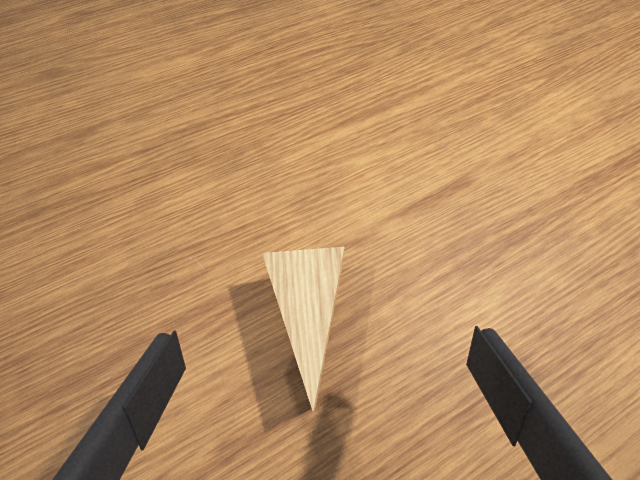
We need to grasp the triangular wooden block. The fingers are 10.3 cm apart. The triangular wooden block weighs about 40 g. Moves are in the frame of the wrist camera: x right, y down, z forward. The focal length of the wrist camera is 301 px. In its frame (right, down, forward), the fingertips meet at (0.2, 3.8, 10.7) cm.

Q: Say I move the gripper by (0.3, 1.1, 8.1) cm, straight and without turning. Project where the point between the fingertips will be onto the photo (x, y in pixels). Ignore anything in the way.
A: (327, 319)

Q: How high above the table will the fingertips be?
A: -0.4 cm

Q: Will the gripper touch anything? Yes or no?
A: Yes

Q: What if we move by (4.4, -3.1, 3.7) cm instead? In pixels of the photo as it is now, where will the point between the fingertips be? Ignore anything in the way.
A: (414, 255)
